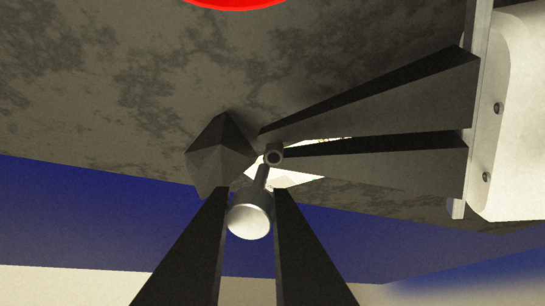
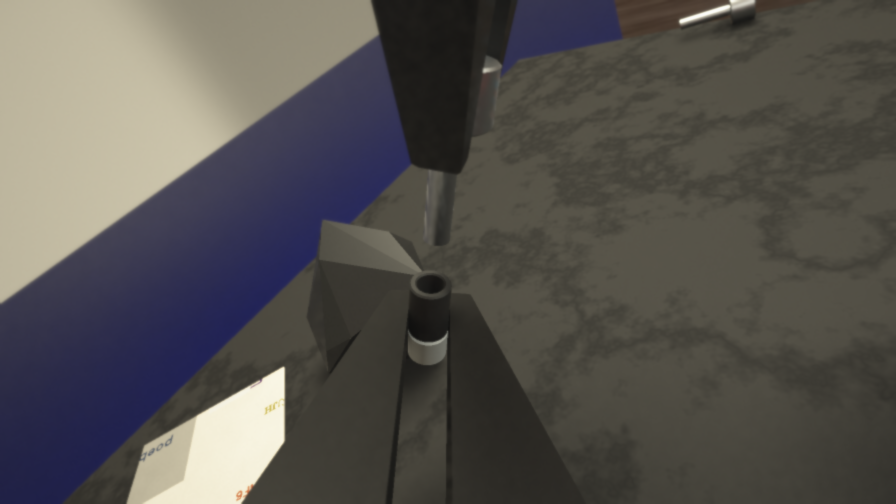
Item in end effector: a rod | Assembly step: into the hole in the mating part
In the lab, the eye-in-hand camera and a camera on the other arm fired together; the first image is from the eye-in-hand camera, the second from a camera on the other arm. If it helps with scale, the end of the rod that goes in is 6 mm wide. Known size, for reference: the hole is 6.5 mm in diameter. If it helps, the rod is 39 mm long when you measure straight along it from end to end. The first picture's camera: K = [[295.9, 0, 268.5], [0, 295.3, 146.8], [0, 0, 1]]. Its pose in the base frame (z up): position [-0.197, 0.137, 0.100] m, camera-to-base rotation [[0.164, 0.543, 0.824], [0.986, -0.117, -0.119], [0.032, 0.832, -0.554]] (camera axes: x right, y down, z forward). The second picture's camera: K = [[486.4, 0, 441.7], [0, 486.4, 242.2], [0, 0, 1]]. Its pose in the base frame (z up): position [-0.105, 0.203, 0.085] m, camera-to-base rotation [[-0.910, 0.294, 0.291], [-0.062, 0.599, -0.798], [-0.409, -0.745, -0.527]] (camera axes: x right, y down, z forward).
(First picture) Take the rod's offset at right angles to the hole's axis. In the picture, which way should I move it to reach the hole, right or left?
right
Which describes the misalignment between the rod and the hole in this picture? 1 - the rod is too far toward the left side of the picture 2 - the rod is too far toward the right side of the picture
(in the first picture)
1
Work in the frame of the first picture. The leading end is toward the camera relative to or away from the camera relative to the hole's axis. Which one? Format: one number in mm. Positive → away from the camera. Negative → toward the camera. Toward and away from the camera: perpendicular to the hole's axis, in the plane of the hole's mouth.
+0.4
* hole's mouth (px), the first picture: [273, 158]
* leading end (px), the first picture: [264, 168]
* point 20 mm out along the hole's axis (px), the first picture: [272, 180]
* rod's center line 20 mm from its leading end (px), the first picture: [256, 192]
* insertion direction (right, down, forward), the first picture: [0.05, -0.49, 0.87]
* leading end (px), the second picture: [436, 238]
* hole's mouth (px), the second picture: [430, 283]
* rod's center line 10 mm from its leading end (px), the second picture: [440, 199]
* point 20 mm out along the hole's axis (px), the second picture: [434, 210]
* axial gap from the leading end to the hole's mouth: 9.4 mm
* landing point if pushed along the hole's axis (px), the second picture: [434, 270]
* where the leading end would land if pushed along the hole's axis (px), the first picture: [265, 158]
